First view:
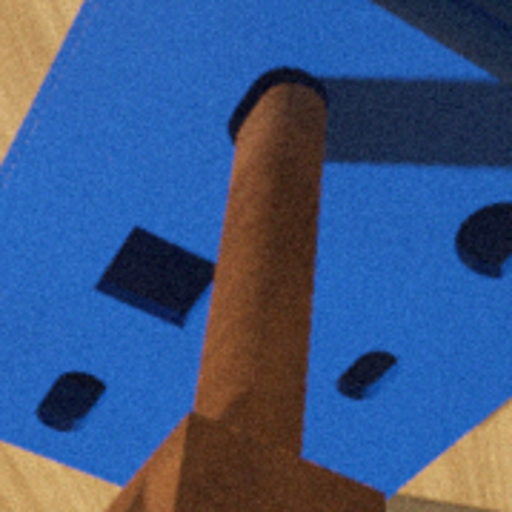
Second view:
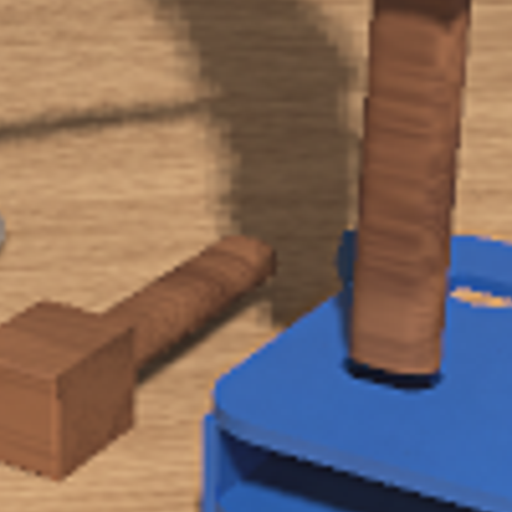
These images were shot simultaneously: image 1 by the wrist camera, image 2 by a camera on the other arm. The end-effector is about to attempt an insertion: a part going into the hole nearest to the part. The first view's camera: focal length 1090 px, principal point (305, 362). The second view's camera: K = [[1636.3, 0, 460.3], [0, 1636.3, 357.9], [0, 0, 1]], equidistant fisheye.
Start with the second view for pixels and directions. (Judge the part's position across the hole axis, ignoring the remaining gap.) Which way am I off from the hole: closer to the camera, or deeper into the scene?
Deeper into the scene.
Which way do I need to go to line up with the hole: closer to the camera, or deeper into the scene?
Closer to the camera.
